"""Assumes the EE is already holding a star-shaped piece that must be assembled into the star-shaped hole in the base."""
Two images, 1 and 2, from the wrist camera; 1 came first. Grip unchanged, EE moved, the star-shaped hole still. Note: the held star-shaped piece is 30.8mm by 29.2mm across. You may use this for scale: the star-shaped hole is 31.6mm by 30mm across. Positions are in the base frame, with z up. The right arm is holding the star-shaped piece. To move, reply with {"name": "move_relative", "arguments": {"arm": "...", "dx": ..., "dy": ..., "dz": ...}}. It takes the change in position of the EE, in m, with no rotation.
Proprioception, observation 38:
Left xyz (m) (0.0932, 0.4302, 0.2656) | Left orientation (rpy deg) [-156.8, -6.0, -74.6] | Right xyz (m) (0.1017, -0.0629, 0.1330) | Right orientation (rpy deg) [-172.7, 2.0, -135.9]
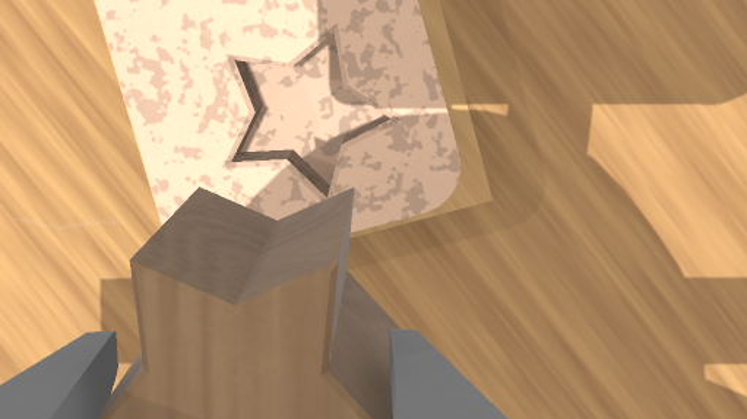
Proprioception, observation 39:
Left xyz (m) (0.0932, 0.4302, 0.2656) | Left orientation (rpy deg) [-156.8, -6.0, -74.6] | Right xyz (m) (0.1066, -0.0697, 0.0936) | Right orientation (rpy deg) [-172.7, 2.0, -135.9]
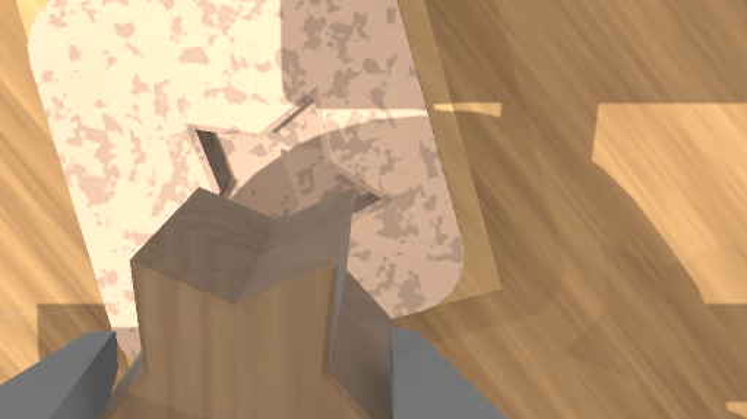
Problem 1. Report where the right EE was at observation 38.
(0.1017, -0.0629, 0.1330)
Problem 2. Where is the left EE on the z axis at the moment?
0.2656 m
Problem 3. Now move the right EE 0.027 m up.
{"name": "move_relative", "arguments": {"arm": "right", "dx": 0.0000, "dy": 0.0000, "dz": 0.0270}}
